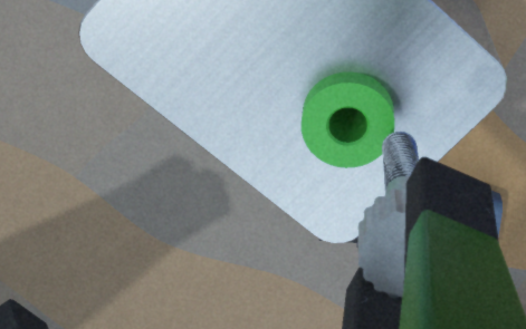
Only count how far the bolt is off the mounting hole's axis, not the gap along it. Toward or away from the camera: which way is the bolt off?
Away from the camera
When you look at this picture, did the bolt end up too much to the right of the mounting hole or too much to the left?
right
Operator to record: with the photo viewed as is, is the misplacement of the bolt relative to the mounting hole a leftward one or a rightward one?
Rightward
